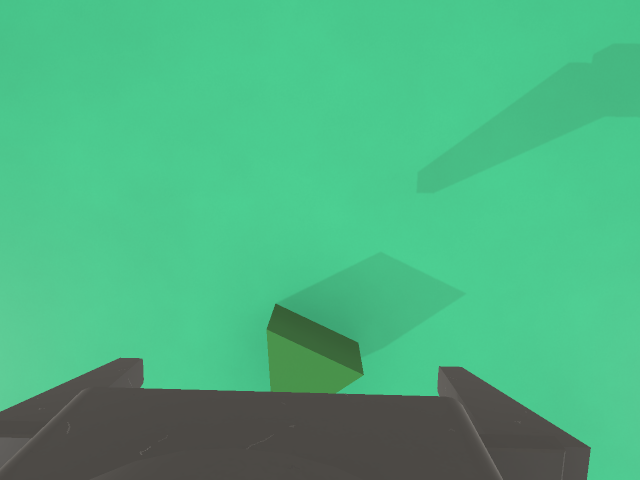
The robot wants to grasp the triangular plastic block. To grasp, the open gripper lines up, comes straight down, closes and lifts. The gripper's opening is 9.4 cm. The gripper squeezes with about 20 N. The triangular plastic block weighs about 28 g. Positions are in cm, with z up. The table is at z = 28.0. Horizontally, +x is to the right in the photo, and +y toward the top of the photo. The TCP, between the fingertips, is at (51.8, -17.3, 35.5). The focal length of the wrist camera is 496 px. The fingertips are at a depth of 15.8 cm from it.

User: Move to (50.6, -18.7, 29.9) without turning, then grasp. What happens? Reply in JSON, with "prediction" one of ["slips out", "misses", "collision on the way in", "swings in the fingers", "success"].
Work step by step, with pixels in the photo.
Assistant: Open fingertips: (165, 345) and (380, 351)
Their height above the table: 1.9 cm
Way in: clear.
The fingers overlap it by 1.6 cm from their tips.
Width at the pads: 3.9 cm
Once gripped, the pads press on it about 5° from head-on.
Weight: about 28 g
Center of mass: (303, 362), 0.9 cm horizontally from the middle of where it's gripped
The pads can hold that.
Answer: {"prediction": "success"}

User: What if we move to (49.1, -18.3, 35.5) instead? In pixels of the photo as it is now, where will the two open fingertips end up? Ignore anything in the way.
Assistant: (63, 399) and (353, 407)

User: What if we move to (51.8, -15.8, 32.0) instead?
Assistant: (174, 294) and (418, 301)
